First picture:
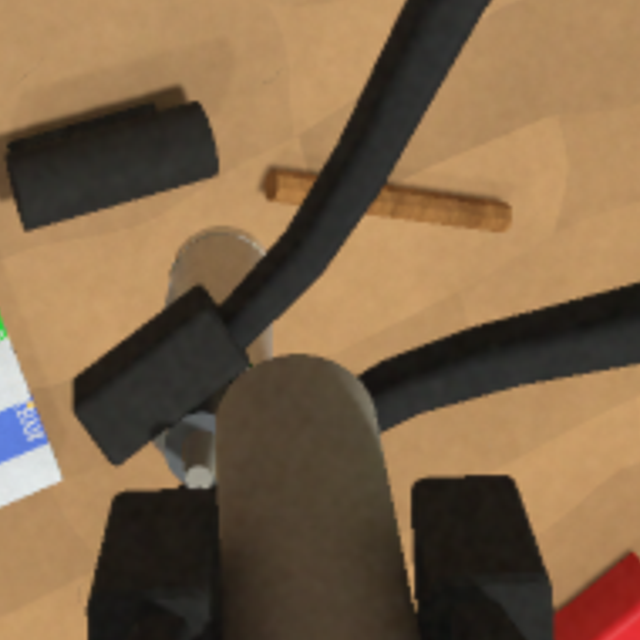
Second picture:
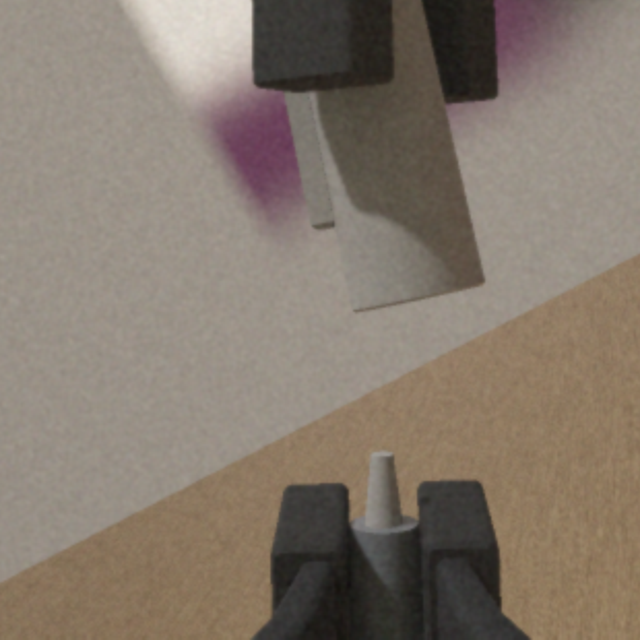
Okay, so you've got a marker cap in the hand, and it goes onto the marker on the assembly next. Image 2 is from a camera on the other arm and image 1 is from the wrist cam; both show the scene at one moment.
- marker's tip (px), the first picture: (198, 479)
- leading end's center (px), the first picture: (295, 426)
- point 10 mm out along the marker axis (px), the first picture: (193, 521)
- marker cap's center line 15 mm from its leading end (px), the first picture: (307, 528)
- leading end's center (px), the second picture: (419, 298)
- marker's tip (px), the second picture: (382, 454)
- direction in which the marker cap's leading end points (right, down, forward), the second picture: [0.21, 0.96, -0.19]
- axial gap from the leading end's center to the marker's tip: 19 mm
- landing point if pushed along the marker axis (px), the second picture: (425, 486)
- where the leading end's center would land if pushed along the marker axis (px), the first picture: (293, 357)

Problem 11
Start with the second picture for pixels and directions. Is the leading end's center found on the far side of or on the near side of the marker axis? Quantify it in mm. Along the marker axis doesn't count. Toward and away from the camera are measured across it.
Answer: 15 mm to the near side

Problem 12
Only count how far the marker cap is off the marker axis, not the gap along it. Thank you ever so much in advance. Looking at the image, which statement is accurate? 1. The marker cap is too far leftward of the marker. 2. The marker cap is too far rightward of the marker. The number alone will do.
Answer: 2

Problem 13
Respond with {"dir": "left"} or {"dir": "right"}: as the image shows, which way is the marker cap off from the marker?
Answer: {"dir": "right"}

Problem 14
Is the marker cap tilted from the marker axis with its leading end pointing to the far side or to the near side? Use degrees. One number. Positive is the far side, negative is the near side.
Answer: -4

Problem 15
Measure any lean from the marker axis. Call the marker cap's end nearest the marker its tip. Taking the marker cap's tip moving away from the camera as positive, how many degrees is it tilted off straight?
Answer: -4°

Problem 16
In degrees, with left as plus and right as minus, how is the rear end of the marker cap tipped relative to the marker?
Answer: +10°

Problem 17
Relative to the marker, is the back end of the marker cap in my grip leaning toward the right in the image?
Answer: No

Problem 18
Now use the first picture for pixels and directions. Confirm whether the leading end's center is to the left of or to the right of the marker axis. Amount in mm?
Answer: 9 mm right

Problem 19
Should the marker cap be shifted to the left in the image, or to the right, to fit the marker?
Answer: It should be shifted to the left.
